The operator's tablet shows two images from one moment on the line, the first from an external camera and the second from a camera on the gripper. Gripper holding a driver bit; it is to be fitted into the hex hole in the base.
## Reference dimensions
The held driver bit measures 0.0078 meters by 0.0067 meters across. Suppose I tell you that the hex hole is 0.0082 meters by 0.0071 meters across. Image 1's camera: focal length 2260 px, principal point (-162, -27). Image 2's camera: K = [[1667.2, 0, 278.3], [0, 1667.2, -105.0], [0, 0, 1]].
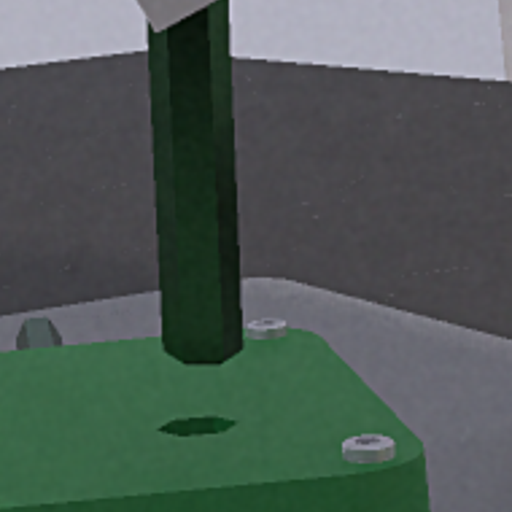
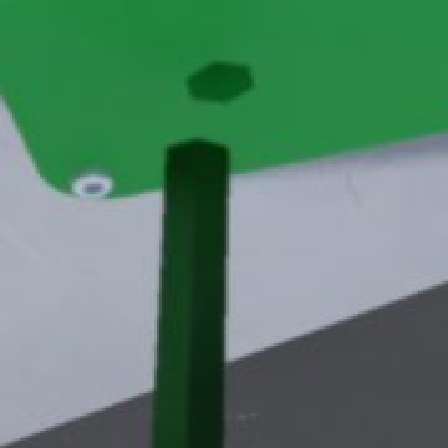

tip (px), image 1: (203, 354)
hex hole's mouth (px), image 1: (197, 426)
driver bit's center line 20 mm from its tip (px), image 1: (194, 155)
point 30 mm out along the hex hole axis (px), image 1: (167, 124)
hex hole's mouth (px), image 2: (220, 82)
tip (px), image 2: (198, 153)
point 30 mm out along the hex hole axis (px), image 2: (258, 332)
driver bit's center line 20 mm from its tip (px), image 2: (192, 330)
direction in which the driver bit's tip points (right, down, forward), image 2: [0.00, -0.78, 0.62]
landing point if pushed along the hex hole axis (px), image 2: (190, 93)
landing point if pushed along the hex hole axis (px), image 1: (211, 433)
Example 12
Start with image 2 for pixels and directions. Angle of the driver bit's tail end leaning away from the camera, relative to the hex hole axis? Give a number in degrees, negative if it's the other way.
+3
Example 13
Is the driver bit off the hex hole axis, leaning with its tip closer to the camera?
yes
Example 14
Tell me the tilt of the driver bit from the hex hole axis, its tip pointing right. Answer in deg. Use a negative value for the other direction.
+9
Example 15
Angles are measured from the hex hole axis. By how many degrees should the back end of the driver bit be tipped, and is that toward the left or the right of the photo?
9°, toward the right.
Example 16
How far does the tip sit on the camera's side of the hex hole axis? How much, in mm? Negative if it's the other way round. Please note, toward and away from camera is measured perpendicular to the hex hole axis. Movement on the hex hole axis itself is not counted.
-1.2
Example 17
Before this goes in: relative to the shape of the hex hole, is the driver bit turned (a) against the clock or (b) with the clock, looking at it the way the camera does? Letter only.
b
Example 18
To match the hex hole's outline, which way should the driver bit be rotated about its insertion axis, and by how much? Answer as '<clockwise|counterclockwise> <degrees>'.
counterclockwise 8
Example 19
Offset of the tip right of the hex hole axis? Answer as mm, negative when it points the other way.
-3.4
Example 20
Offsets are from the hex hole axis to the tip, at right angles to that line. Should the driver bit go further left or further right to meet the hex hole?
right
